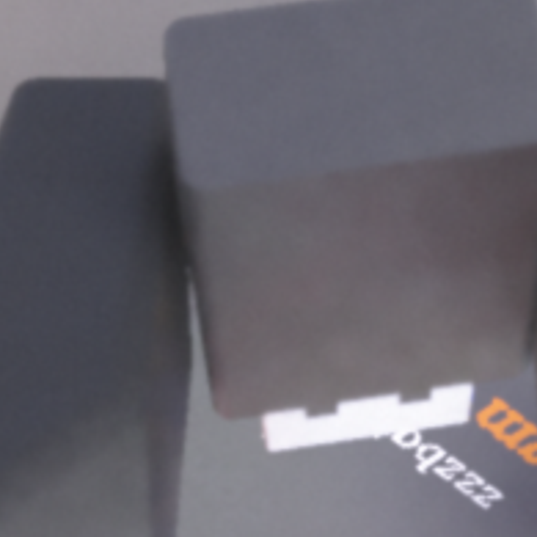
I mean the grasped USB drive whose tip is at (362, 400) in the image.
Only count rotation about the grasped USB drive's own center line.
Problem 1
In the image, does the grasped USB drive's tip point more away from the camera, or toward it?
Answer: away

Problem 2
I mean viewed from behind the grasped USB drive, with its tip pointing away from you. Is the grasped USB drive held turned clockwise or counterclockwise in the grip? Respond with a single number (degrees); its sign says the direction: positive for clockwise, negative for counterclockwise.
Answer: -9

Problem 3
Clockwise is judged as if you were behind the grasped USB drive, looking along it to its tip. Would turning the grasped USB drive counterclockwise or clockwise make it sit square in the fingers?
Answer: clockwise

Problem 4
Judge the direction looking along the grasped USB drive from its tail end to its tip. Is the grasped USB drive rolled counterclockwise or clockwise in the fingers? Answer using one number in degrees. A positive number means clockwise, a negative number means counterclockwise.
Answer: -9

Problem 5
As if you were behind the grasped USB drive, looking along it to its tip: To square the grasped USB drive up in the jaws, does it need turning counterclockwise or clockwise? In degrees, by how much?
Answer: 9° clockwise
